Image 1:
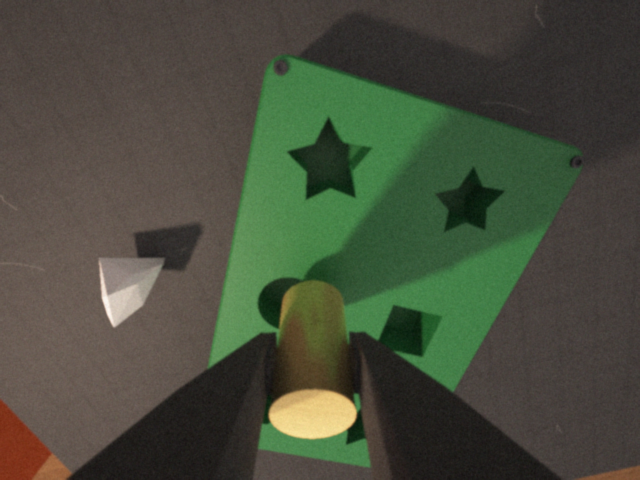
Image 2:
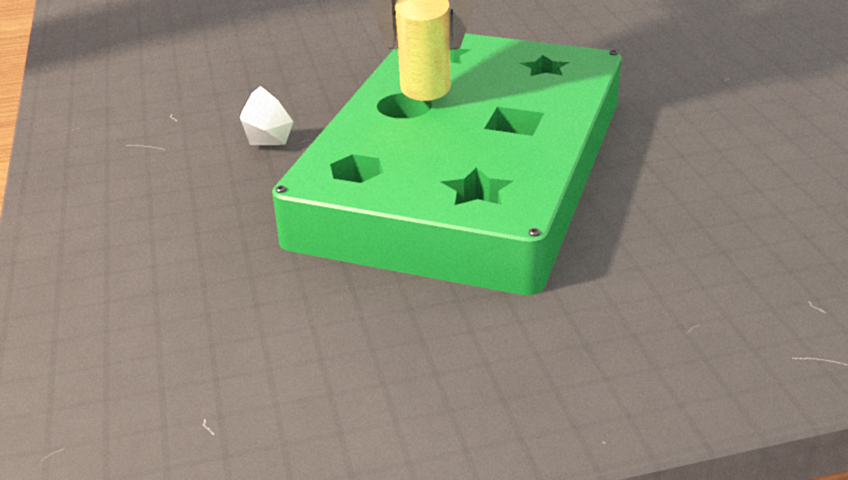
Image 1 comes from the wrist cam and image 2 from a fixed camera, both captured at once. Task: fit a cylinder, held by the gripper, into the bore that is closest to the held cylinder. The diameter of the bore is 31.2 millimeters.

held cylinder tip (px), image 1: (313, 304)
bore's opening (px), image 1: (289, 305)
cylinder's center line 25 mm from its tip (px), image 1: (312, 348)
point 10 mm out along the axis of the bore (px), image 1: (287, 317)
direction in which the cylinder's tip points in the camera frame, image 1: [-0.02, -0.53, 0.85]
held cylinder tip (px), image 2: (425, 85)
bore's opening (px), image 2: (404, 105)
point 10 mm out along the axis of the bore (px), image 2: (403, 89)
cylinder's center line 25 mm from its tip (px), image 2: (424, 47)
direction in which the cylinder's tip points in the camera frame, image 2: [0.04, 0.71, 0.71]
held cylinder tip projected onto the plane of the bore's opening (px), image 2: (426, 100)
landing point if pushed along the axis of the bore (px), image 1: (313, 293)
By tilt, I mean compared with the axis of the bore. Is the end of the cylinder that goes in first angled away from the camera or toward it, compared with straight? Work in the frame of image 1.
toward
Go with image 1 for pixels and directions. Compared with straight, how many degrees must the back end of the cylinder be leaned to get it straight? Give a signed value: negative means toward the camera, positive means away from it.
-10°
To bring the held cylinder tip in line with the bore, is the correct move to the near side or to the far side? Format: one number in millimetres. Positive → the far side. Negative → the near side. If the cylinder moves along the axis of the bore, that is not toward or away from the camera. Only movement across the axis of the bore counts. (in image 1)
7
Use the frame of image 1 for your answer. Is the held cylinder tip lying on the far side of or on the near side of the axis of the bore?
near side
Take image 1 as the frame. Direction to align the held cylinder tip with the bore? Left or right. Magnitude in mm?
11 mm left
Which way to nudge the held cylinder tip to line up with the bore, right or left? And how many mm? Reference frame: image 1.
11 mm left
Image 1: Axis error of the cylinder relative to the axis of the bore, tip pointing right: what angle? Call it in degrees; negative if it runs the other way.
-1
